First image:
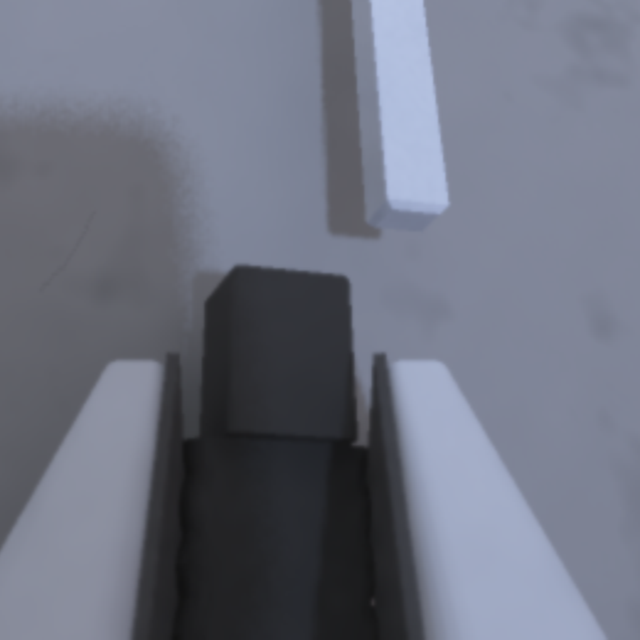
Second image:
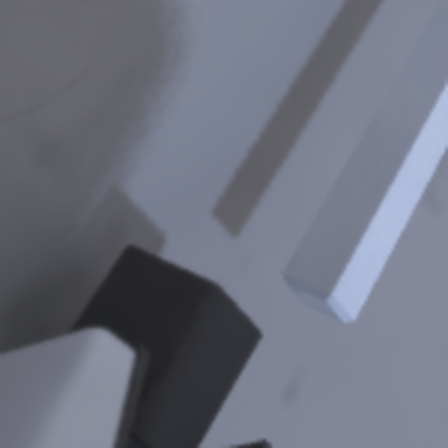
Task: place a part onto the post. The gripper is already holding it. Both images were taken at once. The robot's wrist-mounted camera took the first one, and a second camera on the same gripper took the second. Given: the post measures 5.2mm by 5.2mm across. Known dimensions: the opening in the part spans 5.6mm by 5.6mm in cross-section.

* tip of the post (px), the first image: (407, 220)
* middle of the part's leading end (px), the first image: (275, 287)
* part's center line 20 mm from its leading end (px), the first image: (276, 612)
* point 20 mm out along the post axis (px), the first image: (436, 518)
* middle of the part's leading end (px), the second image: (197, 288)
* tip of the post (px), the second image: (315, 303)
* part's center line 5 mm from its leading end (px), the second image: (159, 349)
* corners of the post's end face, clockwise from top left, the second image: (286, 284), (325, 300), (343, 322), (305, 305)
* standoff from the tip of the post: 4.9 mm
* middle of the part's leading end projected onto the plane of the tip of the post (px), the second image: (231, 232)
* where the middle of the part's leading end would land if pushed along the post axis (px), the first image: (275, 225)
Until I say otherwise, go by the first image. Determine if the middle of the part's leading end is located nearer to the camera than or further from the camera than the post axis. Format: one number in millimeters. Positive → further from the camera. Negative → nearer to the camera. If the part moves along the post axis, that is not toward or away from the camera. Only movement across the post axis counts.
0.1
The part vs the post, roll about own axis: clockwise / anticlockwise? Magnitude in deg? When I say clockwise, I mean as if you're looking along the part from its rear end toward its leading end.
clockwise, 3 degrees
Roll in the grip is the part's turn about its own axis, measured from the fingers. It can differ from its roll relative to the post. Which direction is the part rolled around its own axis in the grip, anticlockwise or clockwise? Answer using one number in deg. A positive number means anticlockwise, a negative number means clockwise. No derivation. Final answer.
-17
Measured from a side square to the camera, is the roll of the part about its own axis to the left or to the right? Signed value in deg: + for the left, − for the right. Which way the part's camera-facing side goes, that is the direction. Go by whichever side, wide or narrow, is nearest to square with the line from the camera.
-17
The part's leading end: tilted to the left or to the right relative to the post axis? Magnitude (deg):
0 degrees
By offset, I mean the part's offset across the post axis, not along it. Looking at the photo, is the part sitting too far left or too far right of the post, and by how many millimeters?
Too far left, 10.7 mm
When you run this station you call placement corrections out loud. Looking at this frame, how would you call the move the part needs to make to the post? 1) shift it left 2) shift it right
2
